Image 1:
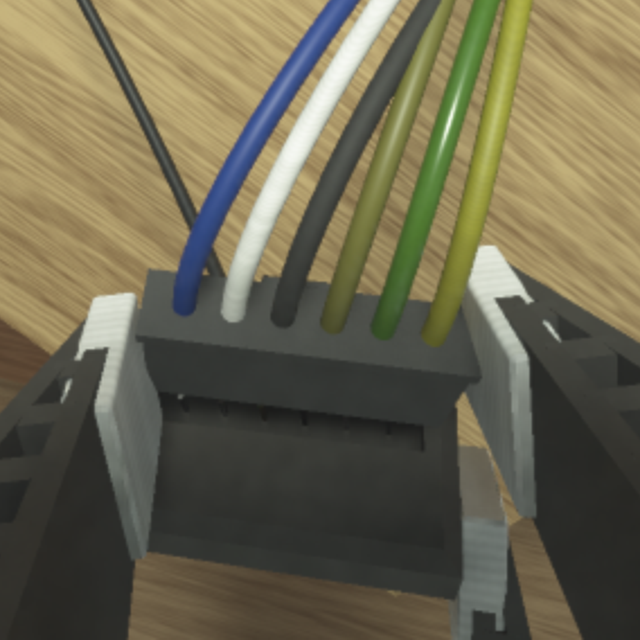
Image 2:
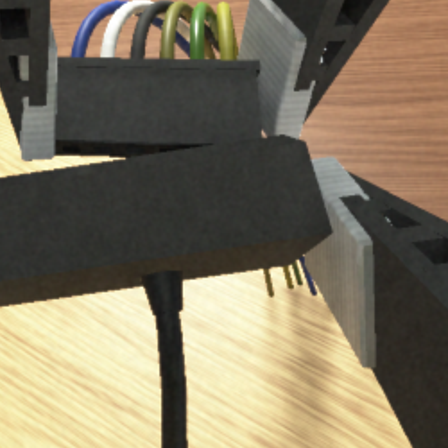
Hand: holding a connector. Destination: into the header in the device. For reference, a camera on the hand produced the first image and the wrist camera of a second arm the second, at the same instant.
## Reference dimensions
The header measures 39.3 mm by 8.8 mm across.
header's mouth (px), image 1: (280, 403)
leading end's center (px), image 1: (293, 378)
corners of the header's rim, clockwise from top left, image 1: (154, 360), (423, 387), (424, 452), (142, 418)
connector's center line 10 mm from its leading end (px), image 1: (301, 346)
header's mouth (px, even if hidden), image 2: (145, 181)
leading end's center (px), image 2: (151, 151)
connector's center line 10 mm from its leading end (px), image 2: (151, 102)
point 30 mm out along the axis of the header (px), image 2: (120, 36)
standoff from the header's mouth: 5.8 mm
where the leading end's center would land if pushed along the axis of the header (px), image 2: (157, 182)
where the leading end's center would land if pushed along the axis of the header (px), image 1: (296, 395)
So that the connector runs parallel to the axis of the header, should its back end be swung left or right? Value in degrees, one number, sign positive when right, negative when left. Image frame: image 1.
-10
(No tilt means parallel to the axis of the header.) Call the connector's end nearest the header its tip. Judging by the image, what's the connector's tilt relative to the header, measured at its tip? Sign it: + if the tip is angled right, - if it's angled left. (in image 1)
-10°
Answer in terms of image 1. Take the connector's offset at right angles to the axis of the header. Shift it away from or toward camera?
Toward
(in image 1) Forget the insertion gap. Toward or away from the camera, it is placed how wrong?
Too far away from the camera
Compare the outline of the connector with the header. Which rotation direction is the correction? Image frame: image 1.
Clockwise
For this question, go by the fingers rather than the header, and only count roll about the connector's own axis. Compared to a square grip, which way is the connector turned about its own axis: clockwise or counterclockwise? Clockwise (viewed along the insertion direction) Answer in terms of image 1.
clockwise
